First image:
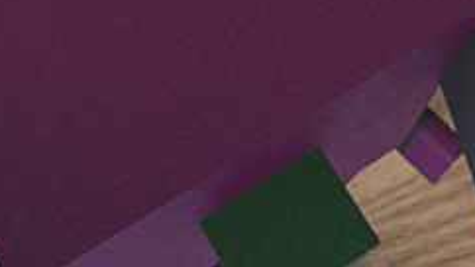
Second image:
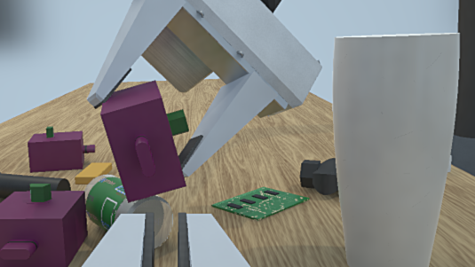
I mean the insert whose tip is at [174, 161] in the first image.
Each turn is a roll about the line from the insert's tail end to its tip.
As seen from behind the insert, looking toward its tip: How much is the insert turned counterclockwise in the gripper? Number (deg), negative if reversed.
31
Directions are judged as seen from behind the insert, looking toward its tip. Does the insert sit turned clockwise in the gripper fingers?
no
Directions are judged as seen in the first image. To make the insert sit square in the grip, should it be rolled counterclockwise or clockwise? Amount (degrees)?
31° clockwise
